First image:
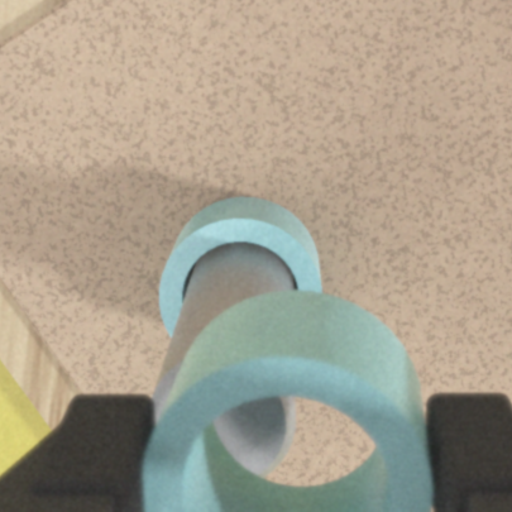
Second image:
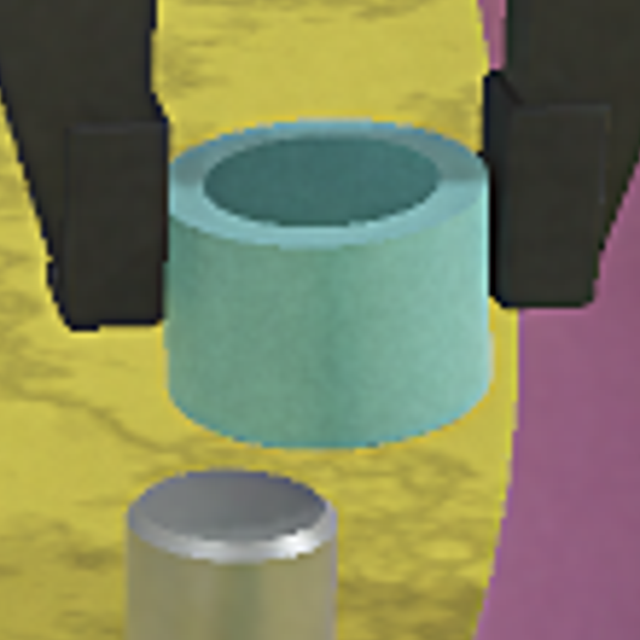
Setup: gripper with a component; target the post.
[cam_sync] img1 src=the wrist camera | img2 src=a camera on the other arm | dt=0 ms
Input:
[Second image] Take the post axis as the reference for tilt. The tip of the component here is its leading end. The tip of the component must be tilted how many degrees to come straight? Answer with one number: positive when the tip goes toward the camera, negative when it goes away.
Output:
+4°

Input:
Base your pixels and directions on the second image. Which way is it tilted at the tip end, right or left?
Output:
right

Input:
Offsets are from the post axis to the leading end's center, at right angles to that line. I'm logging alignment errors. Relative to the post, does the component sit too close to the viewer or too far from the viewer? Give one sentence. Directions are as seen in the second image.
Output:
It sits too far from the viewer.

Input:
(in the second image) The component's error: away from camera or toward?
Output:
Away from the camera.

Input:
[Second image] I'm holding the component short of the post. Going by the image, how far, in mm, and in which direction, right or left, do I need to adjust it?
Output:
7.1 mm, left

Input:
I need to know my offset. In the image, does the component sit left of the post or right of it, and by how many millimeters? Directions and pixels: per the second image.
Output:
Right of it, 7.1 mm
